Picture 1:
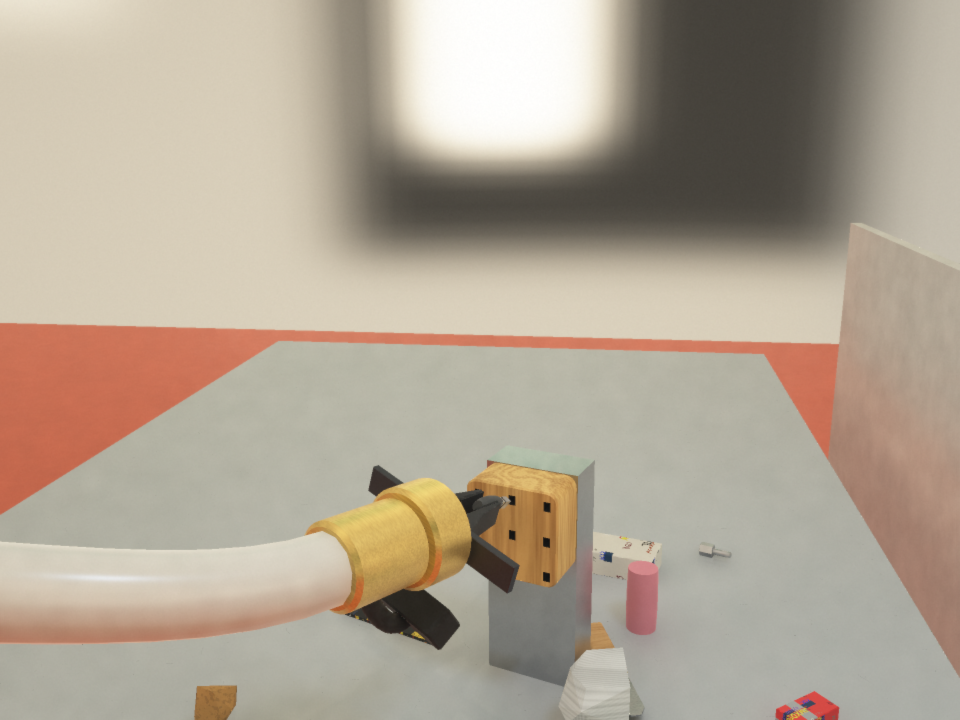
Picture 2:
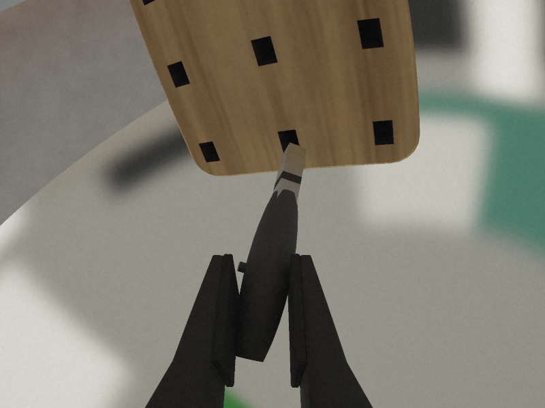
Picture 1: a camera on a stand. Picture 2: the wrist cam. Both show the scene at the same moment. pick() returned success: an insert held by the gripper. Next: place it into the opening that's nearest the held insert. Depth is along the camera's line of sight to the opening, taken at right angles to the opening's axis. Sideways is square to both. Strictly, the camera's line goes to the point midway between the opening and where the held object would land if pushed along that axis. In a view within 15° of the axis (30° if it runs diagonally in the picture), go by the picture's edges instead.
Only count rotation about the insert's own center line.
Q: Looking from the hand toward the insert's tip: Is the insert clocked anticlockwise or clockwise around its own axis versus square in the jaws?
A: Clockwise

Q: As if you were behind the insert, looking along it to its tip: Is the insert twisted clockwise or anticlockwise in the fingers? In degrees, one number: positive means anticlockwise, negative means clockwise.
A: -17
